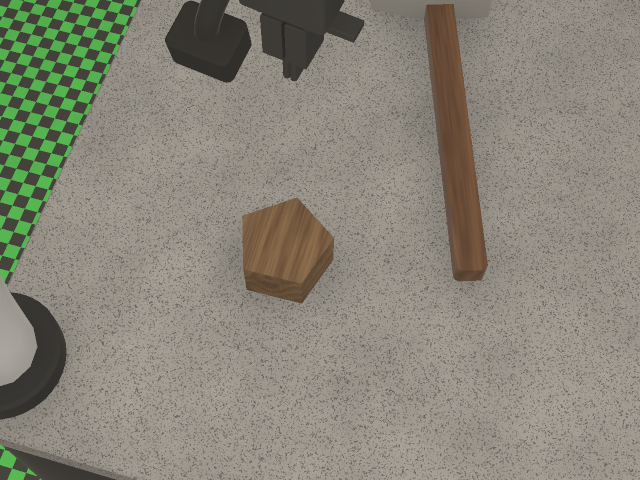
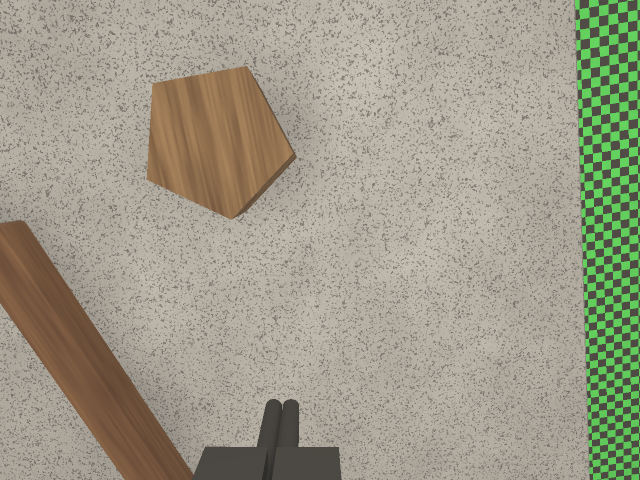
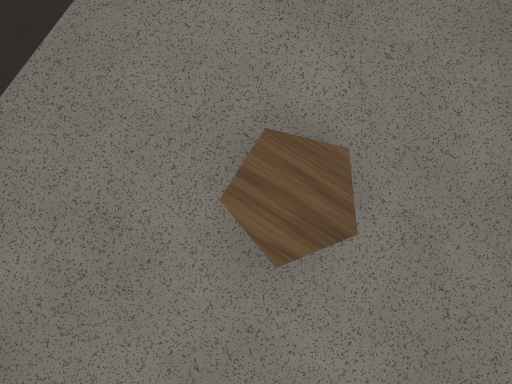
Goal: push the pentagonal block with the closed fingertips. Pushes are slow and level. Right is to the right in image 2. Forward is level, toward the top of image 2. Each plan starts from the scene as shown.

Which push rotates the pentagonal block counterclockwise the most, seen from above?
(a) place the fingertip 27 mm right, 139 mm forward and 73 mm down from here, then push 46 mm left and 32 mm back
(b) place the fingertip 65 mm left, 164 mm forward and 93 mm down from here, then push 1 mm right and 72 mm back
(b)
